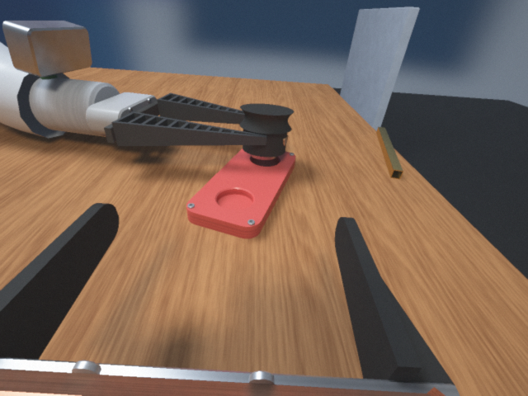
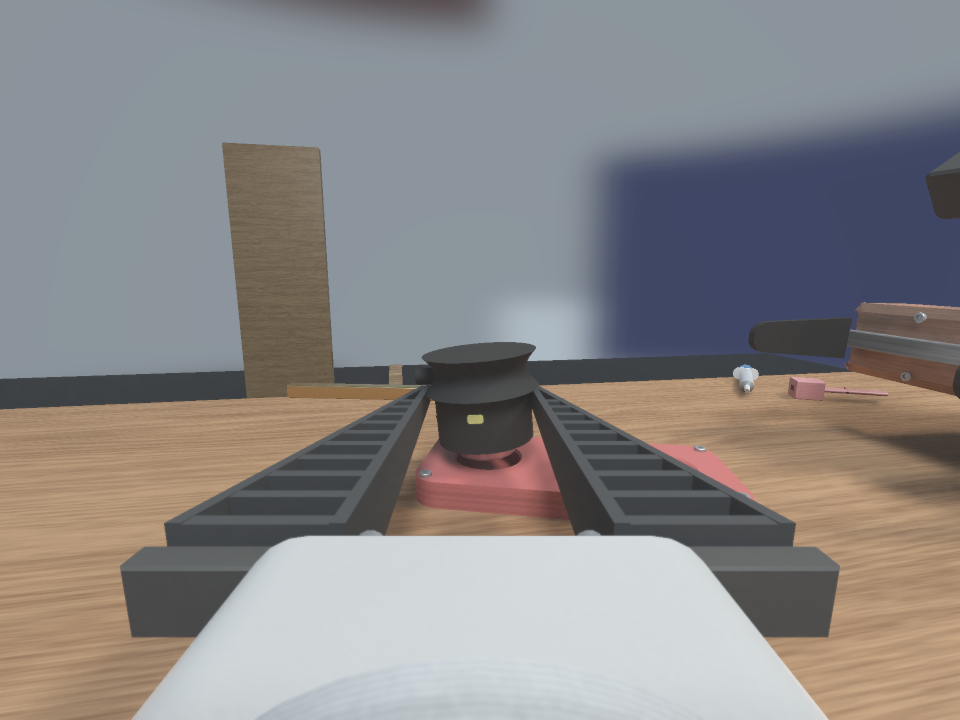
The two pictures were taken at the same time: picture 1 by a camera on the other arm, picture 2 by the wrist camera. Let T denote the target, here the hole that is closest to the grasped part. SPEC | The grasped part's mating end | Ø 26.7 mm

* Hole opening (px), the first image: (265, 159)
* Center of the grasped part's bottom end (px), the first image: (263, 155)
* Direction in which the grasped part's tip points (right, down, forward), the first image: [-0.08, 0.87, 0.50]
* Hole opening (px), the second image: (488, 455)
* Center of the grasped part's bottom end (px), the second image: (487, 449)
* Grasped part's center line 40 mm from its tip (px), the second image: (479, 362)
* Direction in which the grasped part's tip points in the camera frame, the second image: [0.09, 0.98, 0.18]
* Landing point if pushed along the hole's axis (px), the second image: (487, 457)
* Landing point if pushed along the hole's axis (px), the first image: (263, 158)

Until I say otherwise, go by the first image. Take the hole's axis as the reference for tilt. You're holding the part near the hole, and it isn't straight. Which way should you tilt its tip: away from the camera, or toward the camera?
away

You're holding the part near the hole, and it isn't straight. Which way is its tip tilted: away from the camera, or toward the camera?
toward

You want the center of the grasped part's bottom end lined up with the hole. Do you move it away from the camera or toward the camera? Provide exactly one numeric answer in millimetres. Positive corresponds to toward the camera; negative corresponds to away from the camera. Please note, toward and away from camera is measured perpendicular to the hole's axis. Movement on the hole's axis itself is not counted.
1

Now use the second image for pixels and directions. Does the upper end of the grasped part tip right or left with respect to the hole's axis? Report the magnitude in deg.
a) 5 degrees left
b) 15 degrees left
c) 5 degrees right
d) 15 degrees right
a

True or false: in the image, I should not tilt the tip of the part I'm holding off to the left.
False
